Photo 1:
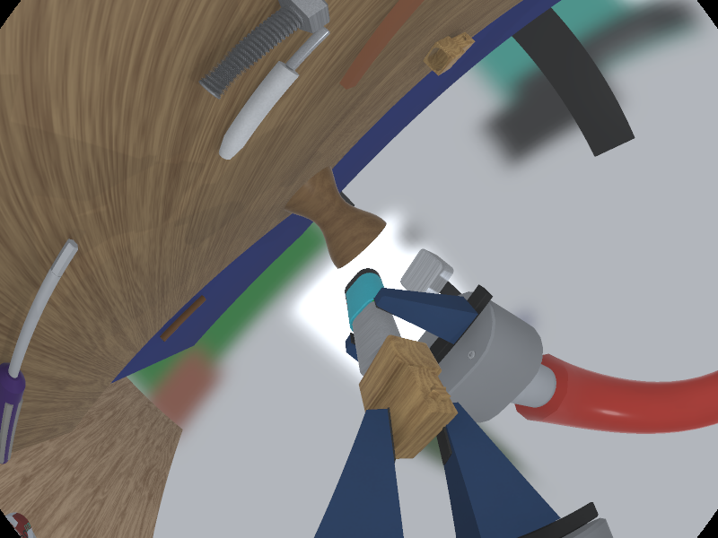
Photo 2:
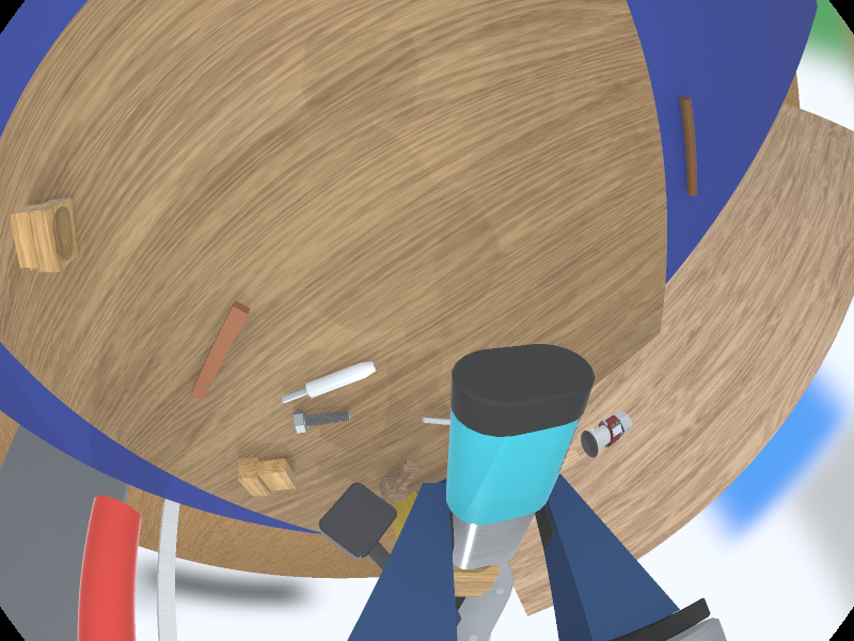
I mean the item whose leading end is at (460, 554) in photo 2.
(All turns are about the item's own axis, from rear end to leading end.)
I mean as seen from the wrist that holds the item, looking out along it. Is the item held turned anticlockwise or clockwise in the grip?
clockwise

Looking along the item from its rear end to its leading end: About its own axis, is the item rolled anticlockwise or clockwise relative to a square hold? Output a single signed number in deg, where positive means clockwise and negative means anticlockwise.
24

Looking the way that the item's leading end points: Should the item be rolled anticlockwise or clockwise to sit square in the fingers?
anticlockwise
